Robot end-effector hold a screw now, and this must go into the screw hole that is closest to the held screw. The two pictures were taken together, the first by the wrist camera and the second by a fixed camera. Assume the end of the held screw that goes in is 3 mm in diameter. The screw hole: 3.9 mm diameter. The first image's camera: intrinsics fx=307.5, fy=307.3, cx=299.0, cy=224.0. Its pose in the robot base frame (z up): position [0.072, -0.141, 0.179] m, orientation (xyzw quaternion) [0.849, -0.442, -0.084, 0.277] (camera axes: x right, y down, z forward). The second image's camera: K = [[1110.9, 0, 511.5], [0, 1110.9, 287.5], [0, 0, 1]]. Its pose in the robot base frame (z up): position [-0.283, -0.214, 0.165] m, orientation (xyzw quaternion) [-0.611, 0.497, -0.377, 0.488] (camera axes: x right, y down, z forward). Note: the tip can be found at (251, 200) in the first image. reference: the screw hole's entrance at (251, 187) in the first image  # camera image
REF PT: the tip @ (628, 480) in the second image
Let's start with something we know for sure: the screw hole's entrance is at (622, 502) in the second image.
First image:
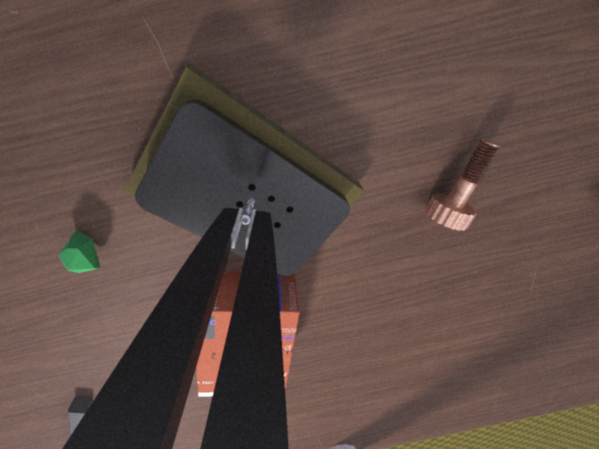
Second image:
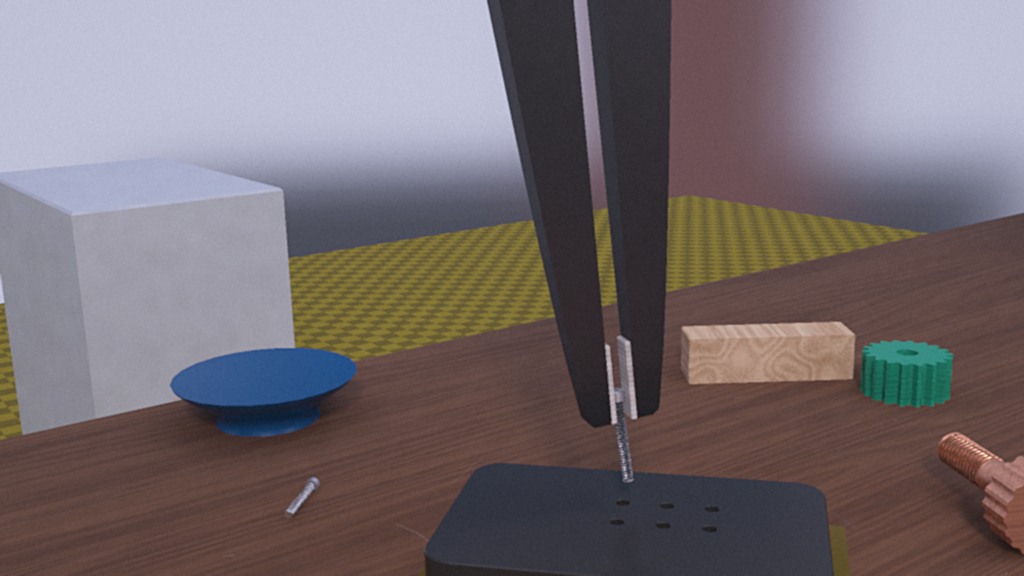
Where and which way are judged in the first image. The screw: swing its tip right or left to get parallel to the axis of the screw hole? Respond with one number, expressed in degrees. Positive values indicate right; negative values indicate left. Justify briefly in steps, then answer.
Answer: Tip at (251, 200)
20 mm back along its center line: (247, 215)
If it were straight, that would be at (250, 221)
The difference has a component of 3.6 px left
At about 2.21 px/mm, that's 3.6 / 2.21 = 1.6 mm
Its back end leans asin(1.6 / 20) = 5° that way, so its tip points right
Final answer: -5

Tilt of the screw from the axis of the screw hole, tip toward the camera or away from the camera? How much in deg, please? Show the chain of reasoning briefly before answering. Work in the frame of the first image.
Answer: If it were straight, the screw would be seen about 29° from end-on
It's seen about 20° from end-on
Its back end leans 29 - 20 = 9° toward the camera, so its tip points away from the camera
Final answer: Away, 9°

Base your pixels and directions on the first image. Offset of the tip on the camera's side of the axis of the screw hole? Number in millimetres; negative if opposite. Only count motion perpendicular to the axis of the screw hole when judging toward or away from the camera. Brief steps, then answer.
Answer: The first image: tip at (251, 200), screw hole at (251, 187)
The second image: tip at (628, 480), screw hole at (622, 502)
Let g be the gap along the axis, d the offset away from the first image's camera, and s the offset to the right in the first image
s ≈ 0.2 mm
In the first image it looks 6.7 mm out along the axis: 0.44 g + 0.9 d = 6.7
In the second image it looks 5.9 mm out along the axis: 0.91 g - 0.39 d + 0.15 s = 5.9
Solving: g = 8.0 mm, d = 3.5 mm
Final answer: -3.5
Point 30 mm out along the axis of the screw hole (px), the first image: (250, 217)
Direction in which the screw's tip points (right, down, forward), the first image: [-0.04, -0.40, 0.91]
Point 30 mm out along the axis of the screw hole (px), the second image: (622, 402)
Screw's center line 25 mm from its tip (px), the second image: (616, 393)
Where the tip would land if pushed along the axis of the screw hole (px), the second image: (628, 507)
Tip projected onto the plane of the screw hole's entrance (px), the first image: (251, 193)

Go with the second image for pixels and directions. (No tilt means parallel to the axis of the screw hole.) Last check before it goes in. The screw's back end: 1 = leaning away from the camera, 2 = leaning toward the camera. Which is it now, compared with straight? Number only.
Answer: 1

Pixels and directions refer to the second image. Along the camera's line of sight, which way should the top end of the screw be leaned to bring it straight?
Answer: Toward the camera
